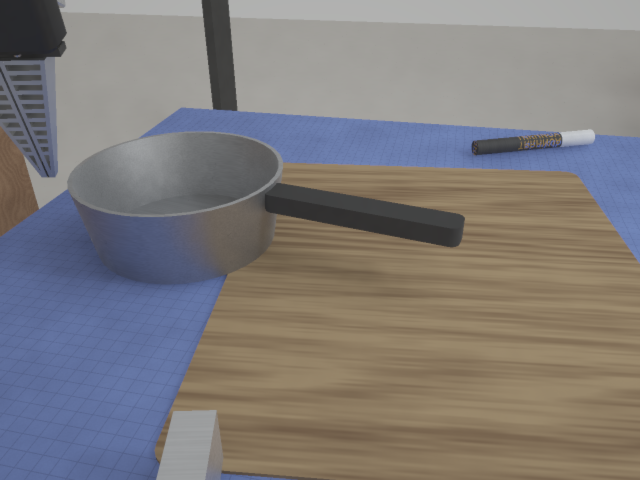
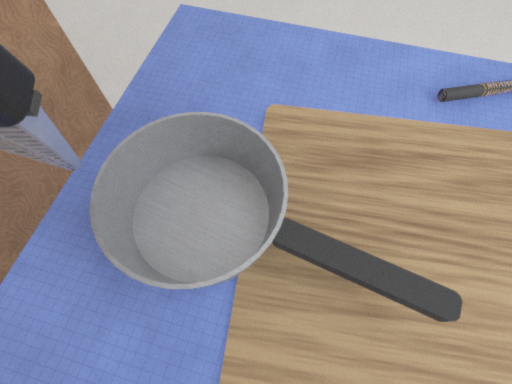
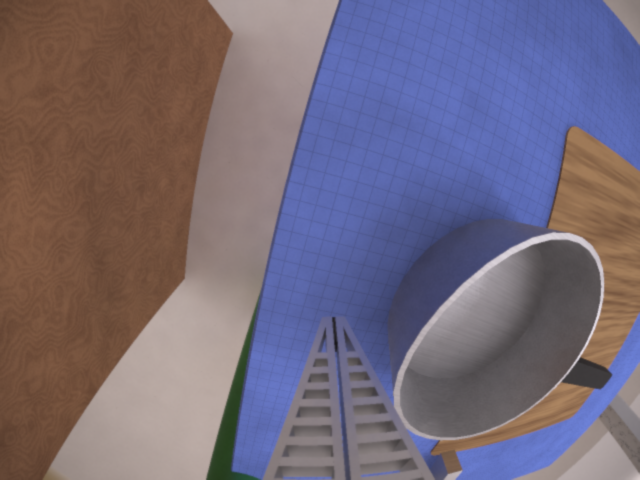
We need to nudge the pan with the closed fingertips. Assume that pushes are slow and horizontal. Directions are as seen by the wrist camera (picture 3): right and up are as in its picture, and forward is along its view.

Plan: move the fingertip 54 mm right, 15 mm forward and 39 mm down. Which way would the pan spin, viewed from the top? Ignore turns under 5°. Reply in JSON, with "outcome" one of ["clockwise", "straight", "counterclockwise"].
{"outcome": "counterclockwise"}

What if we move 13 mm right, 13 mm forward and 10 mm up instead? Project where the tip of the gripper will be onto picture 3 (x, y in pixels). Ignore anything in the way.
(356, 297)

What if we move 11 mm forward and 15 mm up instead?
(332, 289)

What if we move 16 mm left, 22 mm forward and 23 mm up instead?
(303, 271)

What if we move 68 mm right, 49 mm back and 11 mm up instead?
(517, 316)

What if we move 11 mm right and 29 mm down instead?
(354, 374)

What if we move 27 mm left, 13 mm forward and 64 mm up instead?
(282, 194)
